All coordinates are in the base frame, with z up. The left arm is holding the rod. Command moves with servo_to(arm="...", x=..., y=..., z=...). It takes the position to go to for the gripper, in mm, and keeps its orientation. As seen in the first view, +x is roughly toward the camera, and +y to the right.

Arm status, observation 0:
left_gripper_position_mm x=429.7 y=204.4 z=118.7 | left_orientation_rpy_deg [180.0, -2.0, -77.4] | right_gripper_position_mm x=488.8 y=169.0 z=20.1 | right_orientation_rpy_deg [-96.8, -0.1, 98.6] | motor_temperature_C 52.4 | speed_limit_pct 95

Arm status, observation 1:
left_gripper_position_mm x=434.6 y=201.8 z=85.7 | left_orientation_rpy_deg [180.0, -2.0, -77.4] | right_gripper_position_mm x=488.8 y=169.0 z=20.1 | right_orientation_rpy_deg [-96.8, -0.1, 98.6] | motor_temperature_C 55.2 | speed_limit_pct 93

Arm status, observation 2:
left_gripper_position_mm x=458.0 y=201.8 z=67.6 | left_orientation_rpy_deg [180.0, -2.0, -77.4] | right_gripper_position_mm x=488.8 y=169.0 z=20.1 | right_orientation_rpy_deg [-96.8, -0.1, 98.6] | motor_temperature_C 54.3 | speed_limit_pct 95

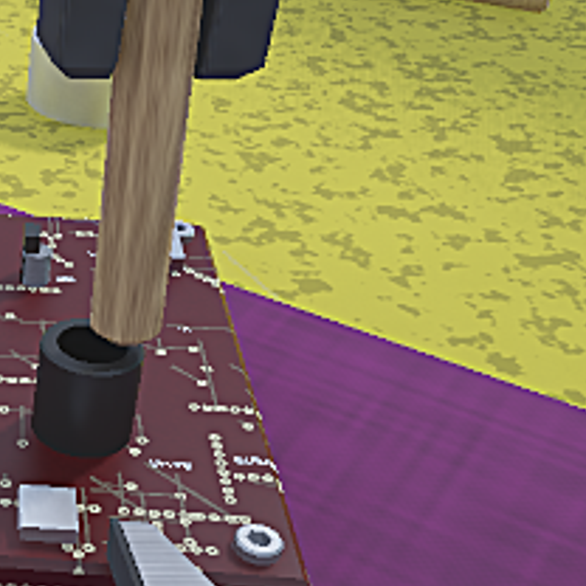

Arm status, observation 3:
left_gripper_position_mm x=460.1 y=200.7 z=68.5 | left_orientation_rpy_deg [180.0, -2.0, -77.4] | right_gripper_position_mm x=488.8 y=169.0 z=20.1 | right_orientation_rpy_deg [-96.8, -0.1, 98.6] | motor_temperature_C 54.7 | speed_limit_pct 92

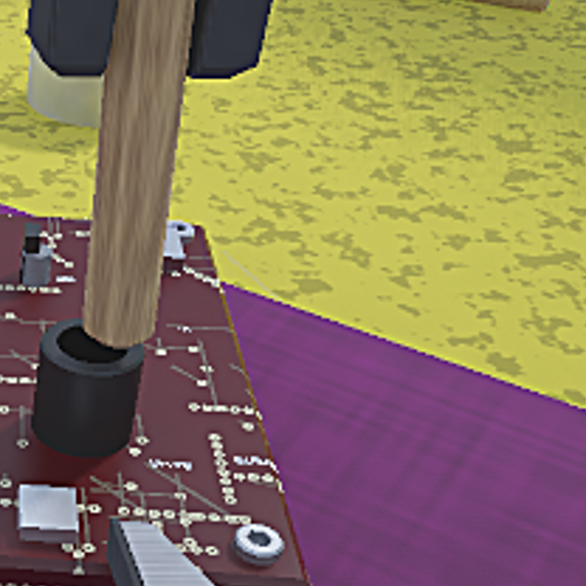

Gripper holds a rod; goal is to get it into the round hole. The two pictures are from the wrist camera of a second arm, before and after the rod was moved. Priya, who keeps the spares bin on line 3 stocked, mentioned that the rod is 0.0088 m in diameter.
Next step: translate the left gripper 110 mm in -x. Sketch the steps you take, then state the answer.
Now at x=460.1 y=200.7 z=68.5
Move by x=-110.0 y=0.0 z=0.0
x: 460.1 - 110.0 = 350.1
y: 200.7 + 0.0 = 200.7
z: 68.5 + 0.0 = 68.5
So: servo_to(arm="left", x=350.1, y=200.7, z=68.5)
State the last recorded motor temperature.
54.7 C
